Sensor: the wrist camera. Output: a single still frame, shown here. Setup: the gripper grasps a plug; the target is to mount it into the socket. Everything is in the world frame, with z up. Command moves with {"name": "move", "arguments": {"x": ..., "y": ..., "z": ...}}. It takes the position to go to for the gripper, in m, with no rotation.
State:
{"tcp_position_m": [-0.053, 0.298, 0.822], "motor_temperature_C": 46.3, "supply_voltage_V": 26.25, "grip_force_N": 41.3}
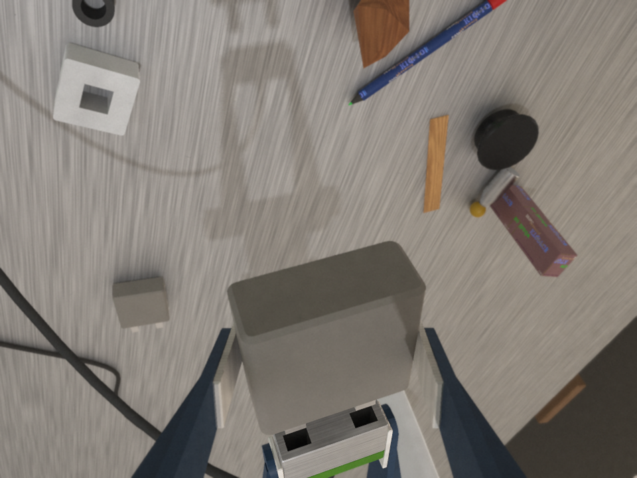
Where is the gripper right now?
[-0.053, 0.298, 0.822]
